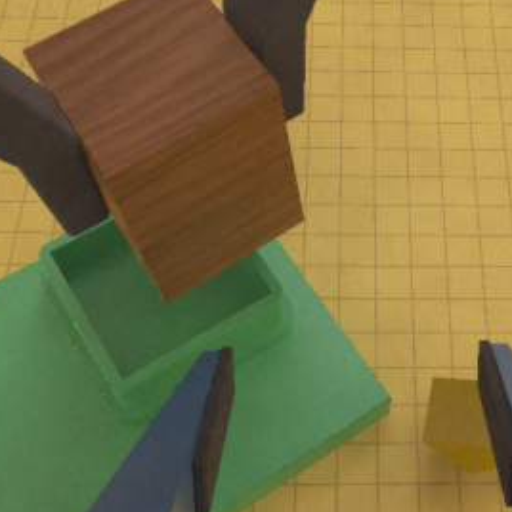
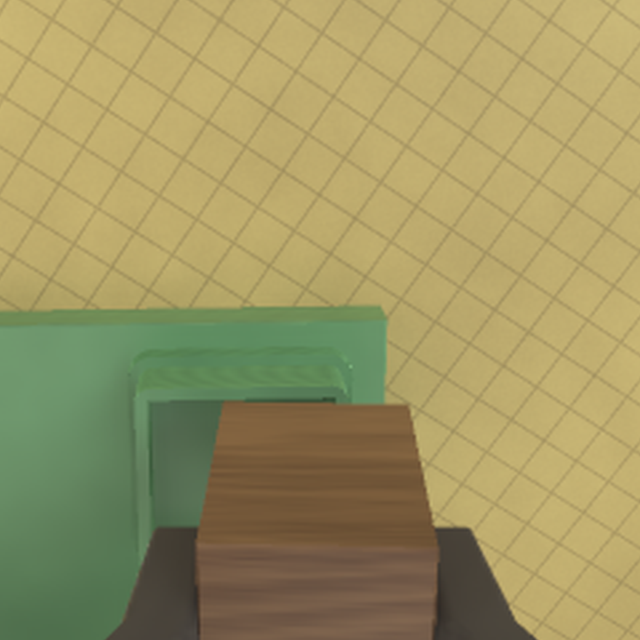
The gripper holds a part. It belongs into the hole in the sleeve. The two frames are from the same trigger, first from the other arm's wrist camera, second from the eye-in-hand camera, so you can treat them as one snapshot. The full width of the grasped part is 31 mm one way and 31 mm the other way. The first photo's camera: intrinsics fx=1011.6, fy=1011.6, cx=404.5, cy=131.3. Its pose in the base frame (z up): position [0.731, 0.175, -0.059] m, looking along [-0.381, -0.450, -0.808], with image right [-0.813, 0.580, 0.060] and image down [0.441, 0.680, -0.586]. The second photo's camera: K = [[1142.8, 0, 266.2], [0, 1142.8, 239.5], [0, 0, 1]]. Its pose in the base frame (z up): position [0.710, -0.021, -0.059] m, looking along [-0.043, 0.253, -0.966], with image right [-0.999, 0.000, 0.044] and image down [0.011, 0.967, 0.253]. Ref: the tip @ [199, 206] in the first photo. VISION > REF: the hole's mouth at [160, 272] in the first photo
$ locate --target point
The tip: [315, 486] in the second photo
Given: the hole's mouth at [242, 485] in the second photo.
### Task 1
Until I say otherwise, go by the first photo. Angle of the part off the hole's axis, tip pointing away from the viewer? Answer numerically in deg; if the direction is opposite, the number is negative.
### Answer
1
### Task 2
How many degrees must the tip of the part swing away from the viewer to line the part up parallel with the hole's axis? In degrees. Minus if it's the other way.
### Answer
-1
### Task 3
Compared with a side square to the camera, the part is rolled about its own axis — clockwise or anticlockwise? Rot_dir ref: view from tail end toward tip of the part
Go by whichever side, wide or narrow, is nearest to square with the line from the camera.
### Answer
anticlockwise
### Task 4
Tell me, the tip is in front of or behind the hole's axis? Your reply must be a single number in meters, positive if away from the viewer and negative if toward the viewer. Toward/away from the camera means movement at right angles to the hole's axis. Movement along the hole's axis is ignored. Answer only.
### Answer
0.0075
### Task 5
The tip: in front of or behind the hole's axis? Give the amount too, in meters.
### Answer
behind, 0.0075 m
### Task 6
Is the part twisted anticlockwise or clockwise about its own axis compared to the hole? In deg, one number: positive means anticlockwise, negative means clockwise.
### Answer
0
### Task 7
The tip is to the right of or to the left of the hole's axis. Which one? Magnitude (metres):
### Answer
right, 0.0105 m
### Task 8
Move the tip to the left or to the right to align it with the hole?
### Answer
left
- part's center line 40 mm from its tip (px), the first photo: [157, 91]
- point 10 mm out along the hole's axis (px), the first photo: [153, 247]
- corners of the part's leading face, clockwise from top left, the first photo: [98, 191], [226, 119], [301, 221], [168, 302]
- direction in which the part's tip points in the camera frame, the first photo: [0.01, 0.55, 0.84]
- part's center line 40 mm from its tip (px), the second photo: [315, 621]
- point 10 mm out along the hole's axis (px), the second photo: [243, 512]
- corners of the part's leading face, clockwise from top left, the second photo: [226, 403], [406, 405], [400, 567], [227, 563]
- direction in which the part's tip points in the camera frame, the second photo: [0.04, -0.25, 0.97]
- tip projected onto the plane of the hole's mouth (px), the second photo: [310, 463]
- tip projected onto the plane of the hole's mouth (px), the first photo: [203, 228]
